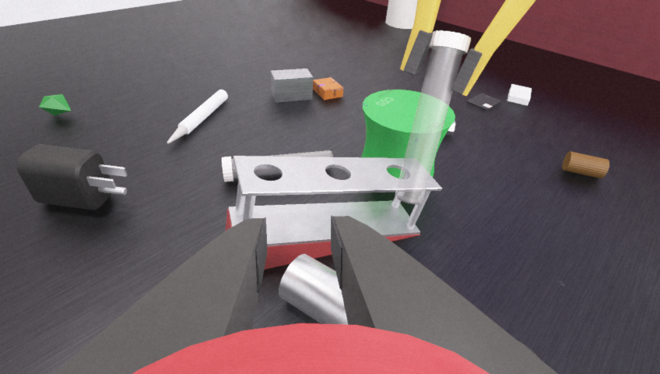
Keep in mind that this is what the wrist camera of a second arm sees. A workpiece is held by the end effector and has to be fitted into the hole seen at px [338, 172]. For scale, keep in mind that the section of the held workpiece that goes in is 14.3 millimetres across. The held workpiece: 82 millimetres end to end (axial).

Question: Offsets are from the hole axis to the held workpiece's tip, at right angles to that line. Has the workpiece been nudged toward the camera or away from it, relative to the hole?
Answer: Toward it
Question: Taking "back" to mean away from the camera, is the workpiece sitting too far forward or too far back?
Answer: too far forward
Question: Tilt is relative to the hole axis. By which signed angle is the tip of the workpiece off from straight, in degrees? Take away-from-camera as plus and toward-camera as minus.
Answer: -20°
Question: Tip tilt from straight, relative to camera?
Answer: 20° toward the camera.
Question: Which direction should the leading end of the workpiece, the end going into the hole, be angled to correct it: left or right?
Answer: left
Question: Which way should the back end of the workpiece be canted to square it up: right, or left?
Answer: It should be canted right.
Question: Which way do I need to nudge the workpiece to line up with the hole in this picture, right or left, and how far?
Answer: Left, 40.8 mm
